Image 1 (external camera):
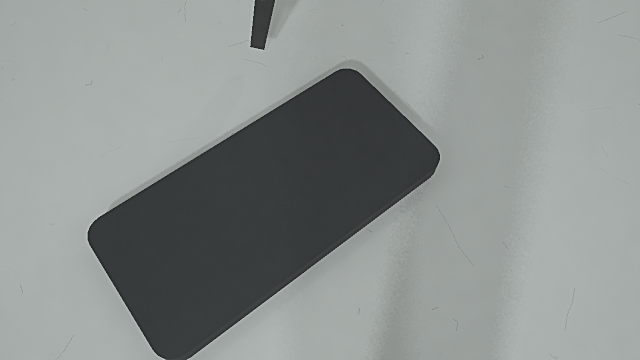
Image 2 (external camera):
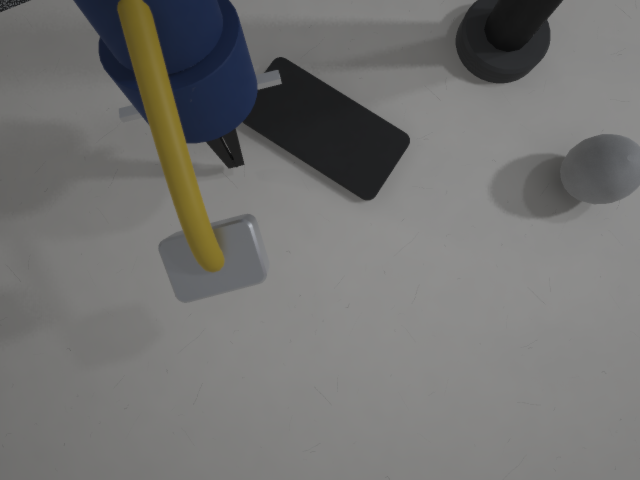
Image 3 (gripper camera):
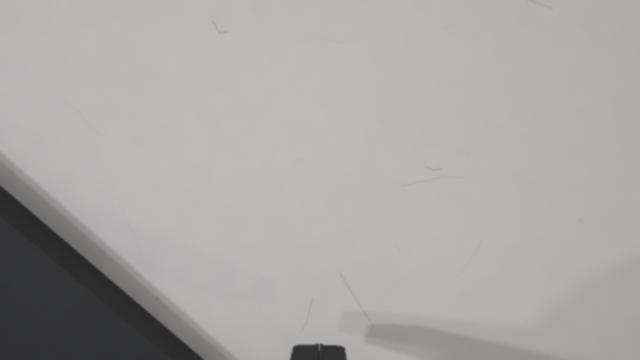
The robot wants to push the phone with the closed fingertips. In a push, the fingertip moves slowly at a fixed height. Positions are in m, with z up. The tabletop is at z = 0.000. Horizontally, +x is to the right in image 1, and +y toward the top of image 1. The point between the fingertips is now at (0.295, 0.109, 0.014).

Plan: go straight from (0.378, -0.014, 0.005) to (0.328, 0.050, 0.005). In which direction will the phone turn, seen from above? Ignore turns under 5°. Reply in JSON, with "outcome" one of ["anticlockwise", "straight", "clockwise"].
{"outcome": "anticlockwise"}
